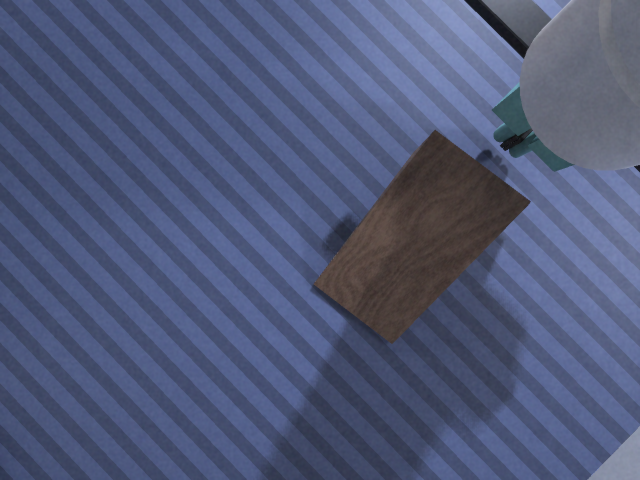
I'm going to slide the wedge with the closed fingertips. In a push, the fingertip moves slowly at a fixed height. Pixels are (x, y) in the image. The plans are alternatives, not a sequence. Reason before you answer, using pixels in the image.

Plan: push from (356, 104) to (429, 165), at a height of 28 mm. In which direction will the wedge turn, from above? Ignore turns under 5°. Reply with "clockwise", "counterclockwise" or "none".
Center of mass: (423, 226)
Looking along the push, its line passes 22 mm left of the center of mass.
Pushing on the left turns it clockwise.
Answer: clockwise

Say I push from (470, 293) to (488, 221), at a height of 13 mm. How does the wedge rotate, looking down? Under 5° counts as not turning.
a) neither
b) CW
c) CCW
Center of mass: (423, 226)
Looking along the push, its line passes 33 mm right of the center of mass.
Pushing on the right turns it counterclockwise.
Answer: c

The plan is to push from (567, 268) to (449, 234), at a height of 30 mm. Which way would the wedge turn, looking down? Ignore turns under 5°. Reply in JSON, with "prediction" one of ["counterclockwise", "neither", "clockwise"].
Center of mass: (423, 226)
Looking along the push, its line passes 2 mm left of the center of mass.
That leaves almost no lever to turn it.
Answer: {"prediction": "neither"}

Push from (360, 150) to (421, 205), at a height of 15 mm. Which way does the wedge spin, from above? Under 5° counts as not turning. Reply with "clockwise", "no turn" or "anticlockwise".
Center of mass: (423, 226)
Looking along the push, its line passes 8 mm left of the center of mass.
Pushing on the left turns it clockwise.
Answer: clockwise

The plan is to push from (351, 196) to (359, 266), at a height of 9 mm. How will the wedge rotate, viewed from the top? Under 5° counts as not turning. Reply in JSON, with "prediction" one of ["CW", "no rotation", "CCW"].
Center of mass: (423, 226)
Looking along the push, its line passes 36 mm right of the center of mass.
Pushing on the right turns it counterclockwise.
Answer: {"prediction": "CCW"}

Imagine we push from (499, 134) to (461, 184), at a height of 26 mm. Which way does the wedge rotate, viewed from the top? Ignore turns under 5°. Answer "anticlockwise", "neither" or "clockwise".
Center of mass: (423, 226)
The line of the push goes through the center of mass.
That leaves almost no lever to turn it.
Answer: neither
